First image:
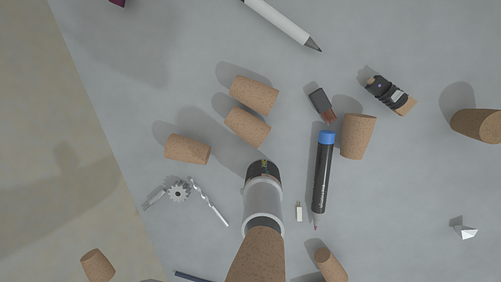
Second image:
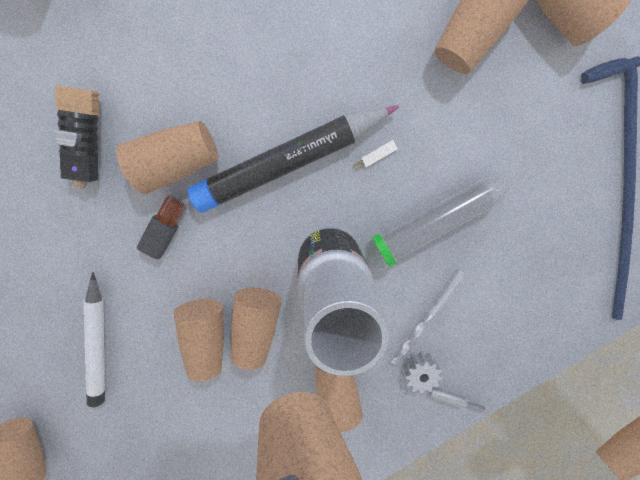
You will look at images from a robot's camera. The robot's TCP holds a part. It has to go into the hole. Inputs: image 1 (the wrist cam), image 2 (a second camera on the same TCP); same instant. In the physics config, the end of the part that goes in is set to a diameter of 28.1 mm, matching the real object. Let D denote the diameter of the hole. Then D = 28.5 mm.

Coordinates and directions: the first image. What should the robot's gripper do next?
Swing the part's rear end 10° right and 7° toward the camera, pivoting on its tip. Shift the part 1.4 mm left and 21.7 mm away from the camera. Then guide it straight in.
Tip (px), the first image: (264, 240)
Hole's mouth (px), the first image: (262, 231)
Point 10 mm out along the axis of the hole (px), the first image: (262, 241)
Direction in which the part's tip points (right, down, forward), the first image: [0.24, -0.39, 0.89]
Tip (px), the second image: (294, 419)
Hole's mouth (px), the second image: (346, 340)
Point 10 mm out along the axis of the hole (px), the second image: (349, 354)
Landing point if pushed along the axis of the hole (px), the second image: (296, 359)
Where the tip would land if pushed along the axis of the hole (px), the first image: (264, 207)
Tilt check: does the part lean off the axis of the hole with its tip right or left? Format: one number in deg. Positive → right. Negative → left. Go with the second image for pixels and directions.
-10
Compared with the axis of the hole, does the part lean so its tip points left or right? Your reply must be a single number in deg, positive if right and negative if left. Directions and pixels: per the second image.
-10
